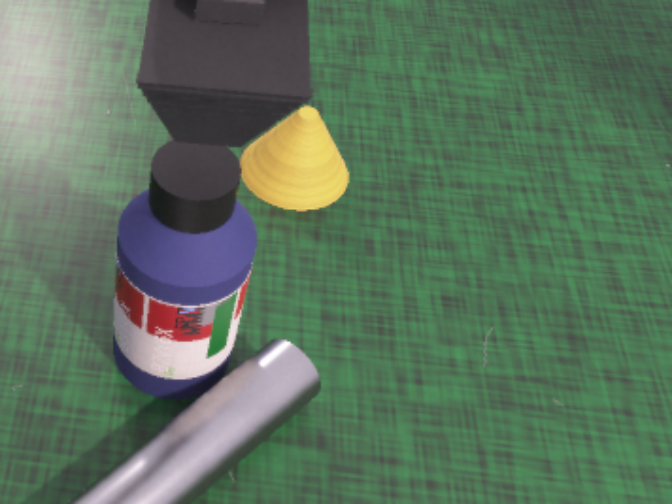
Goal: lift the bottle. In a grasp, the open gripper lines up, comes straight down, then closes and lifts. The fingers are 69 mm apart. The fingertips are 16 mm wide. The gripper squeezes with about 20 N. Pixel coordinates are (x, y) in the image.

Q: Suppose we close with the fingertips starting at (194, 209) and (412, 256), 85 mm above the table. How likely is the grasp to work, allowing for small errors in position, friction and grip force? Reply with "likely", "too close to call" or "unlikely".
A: unlikely
